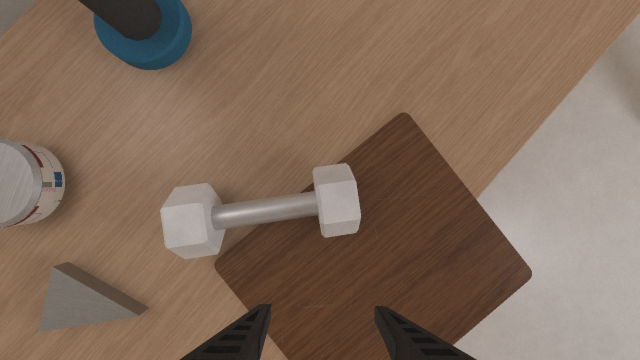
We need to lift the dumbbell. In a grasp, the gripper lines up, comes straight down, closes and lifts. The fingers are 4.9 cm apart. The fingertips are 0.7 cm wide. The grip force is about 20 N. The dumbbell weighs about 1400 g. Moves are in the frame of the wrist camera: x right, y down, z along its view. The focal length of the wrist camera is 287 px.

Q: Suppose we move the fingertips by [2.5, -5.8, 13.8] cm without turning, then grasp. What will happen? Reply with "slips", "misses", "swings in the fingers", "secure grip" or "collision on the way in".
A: collision on the way in

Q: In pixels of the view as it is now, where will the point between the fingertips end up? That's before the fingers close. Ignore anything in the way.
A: [347, 184]

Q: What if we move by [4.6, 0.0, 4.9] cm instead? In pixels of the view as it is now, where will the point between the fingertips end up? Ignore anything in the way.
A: [393, 277]

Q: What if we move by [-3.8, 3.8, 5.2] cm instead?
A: [264, 334]
